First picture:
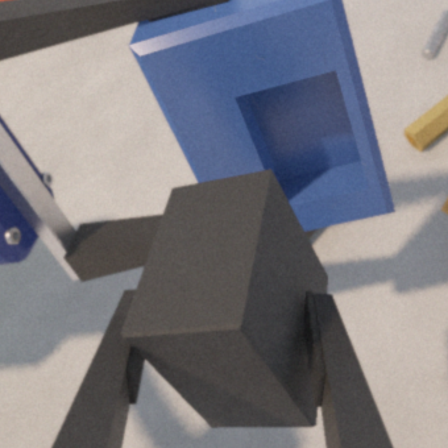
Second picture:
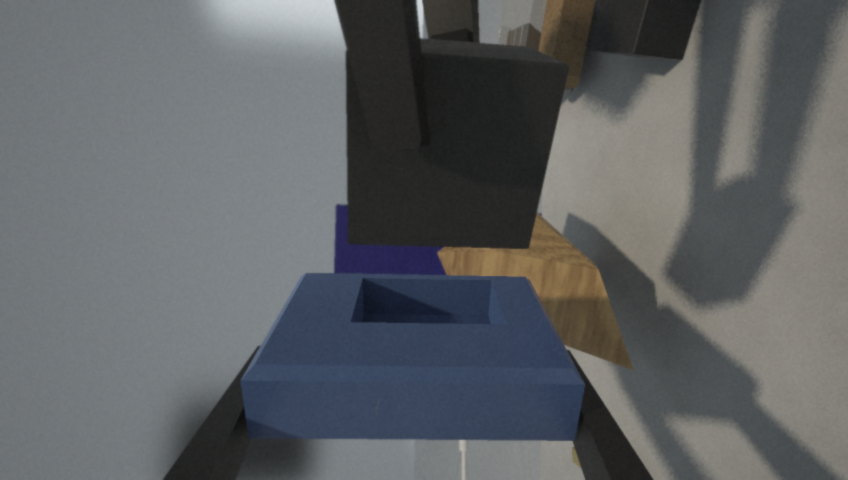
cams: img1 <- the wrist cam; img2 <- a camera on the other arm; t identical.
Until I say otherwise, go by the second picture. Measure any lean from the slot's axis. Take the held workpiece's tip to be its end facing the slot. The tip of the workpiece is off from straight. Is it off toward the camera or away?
away

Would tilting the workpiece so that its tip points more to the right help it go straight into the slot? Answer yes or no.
yes

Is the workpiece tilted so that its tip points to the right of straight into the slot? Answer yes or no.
no

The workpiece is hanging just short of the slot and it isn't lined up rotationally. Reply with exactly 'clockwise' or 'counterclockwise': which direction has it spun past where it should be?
counterclockwise

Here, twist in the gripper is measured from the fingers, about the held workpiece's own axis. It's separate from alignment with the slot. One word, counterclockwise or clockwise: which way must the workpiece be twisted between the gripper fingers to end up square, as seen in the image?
clockwise

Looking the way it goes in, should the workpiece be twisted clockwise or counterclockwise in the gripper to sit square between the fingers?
It should be twisted clockwise in the gripper.

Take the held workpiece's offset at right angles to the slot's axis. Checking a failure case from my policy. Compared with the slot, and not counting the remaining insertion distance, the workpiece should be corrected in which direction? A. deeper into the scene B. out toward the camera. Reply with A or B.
A

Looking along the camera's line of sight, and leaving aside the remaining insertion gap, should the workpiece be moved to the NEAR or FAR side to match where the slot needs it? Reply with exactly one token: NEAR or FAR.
FAR

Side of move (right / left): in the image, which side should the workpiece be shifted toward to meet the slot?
Left

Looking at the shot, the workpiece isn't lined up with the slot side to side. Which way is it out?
Right

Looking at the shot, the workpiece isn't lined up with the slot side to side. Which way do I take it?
Left
